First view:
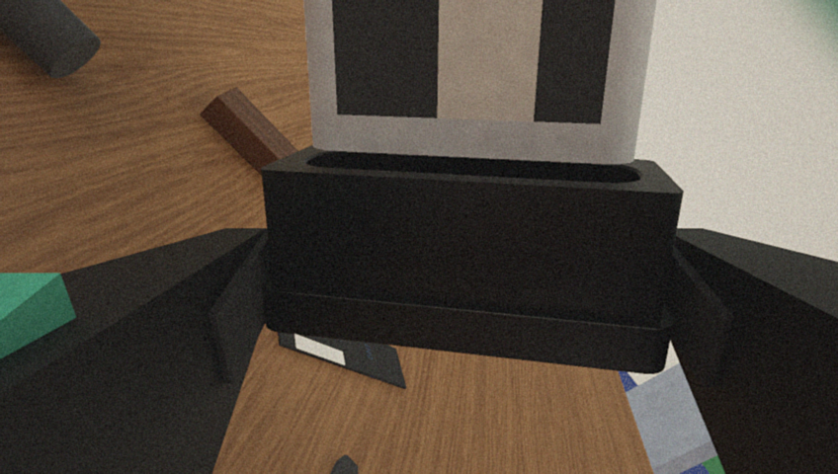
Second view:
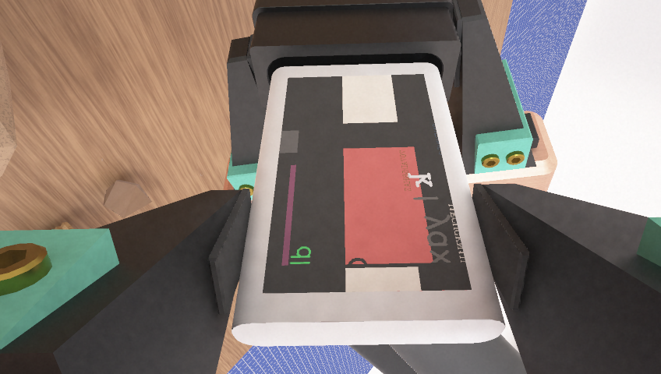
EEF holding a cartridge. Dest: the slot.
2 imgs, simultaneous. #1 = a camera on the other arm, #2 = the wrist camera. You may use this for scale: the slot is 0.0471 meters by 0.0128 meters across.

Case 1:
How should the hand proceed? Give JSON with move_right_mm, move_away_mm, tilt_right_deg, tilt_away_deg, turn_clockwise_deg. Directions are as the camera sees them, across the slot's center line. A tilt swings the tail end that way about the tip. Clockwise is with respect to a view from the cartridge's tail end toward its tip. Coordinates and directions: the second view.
{"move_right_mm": 0.0, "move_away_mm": 0.0, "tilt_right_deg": 0, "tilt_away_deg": 0, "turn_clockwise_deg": 0}
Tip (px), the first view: [466, 150]
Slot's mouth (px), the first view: [466, 164]
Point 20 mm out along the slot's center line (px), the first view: [471, 12]
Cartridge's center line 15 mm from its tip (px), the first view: [470, 37]
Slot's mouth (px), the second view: [354, 76]
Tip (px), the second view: [355, 81]
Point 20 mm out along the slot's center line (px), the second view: [357, 126]
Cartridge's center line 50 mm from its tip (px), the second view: [362, 237]
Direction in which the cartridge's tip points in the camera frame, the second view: [0.00, -0.77, 0.64]
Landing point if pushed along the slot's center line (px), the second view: [354, 76]
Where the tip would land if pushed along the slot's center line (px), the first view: [466, 164]
